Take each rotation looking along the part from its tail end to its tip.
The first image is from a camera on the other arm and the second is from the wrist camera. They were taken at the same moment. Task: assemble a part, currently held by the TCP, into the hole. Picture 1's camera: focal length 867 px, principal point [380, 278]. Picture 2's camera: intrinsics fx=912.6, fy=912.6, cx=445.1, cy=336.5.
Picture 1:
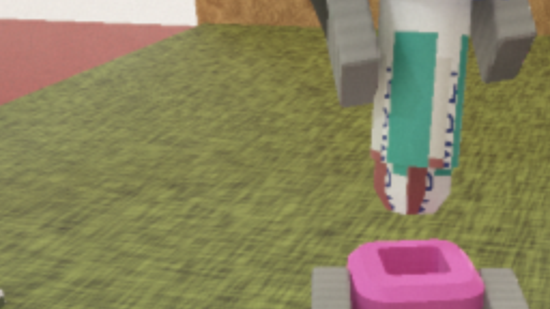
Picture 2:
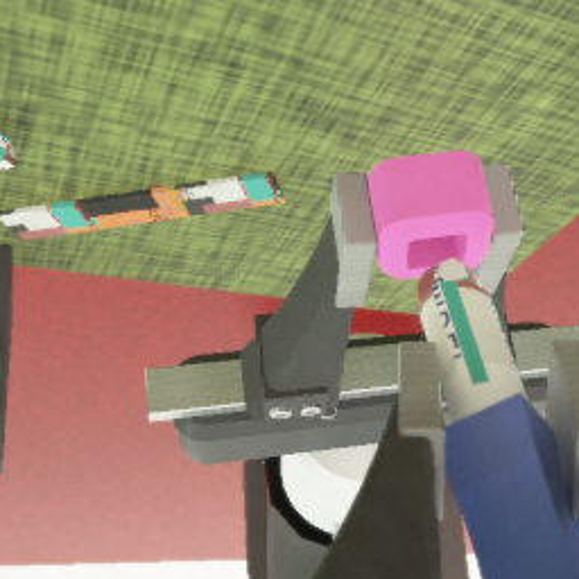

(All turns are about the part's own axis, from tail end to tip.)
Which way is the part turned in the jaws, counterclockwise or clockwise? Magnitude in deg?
Counterclockwise, 27 degrees

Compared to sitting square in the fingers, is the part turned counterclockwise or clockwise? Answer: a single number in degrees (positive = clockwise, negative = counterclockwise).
-27
